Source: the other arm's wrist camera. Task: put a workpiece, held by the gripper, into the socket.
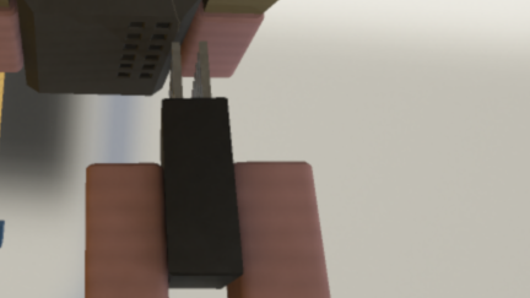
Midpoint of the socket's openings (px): x=141, y=52
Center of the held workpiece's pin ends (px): x=186, y=69
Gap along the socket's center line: 2.5 mm
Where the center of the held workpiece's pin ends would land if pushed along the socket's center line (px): x=185, y=53
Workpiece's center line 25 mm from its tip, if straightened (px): x=197, y=250
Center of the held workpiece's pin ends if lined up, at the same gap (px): x=142, y=68
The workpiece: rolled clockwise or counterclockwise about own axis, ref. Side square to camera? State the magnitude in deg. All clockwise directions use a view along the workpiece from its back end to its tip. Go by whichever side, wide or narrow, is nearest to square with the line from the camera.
Clockwise, 4°
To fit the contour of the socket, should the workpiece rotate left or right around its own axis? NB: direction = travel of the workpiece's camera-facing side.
Right
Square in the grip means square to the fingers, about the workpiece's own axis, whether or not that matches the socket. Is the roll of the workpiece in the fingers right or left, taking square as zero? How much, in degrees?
0°
